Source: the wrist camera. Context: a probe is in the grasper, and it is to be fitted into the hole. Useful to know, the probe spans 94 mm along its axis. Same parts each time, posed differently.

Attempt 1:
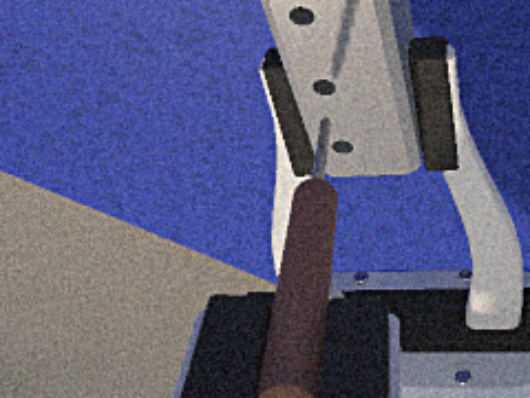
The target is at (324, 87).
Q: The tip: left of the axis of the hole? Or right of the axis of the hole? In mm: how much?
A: right, 1.3 mm
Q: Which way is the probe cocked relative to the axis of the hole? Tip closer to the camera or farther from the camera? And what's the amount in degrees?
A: farther, 29 degrees
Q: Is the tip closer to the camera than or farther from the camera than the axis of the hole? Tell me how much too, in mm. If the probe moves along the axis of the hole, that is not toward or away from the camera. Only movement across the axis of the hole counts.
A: farther, 1.4 mm
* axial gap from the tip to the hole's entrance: 6.7 mm

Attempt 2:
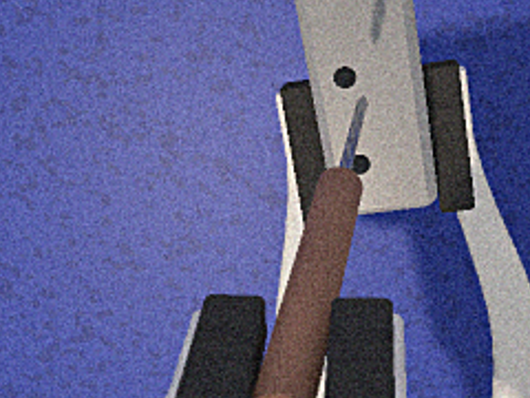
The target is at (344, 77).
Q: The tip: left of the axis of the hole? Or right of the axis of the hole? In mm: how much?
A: right, 4.4 mm
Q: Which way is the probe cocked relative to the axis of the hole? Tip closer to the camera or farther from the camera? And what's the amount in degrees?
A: closer, 5 degrees
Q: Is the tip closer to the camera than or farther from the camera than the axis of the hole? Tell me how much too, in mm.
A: closer, 0.4 mm
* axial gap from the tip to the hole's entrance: 11.6 mm

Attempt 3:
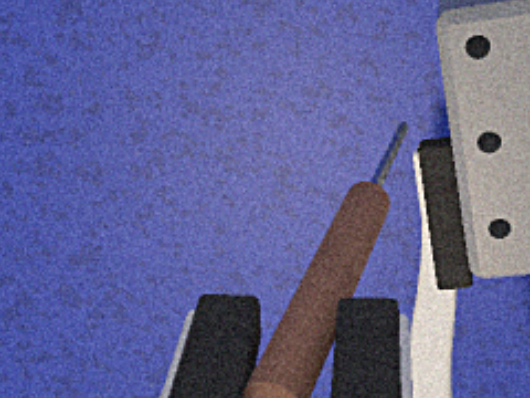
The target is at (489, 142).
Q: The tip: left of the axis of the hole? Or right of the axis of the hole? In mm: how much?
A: left, 17.7 mm
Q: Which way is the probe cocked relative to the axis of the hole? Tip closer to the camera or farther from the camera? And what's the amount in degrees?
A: 0 degrees
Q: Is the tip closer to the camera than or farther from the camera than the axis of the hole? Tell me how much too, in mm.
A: closer, 4.8 mm
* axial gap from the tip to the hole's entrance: 1.8 mm

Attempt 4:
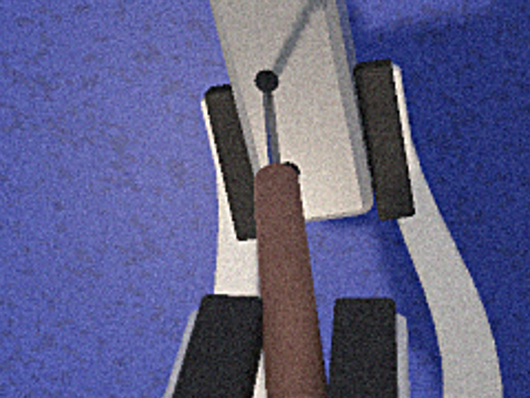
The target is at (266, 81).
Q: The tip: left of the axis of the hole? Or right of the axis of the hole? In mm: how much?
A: right, 0.6 mm
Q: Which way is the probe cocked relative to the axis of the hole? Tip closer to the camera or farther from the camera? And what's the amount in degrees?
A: closer, 2 degrees
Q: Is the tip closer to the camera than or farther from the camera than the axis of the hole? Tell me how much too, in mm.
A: farther, 1.6 mm
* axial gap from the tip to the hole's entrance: 0.2 mm

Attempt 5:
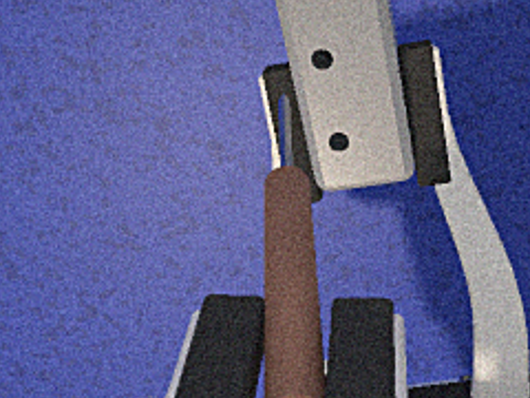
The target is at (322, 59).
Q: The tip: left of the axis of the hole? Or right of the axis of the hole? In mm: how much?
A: left, 6.7 mm
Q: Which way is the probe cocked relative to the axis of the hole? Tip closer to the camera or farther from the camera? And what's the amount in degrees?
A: closer, 2 degrees
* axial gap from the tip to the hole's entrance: 23.5 mm
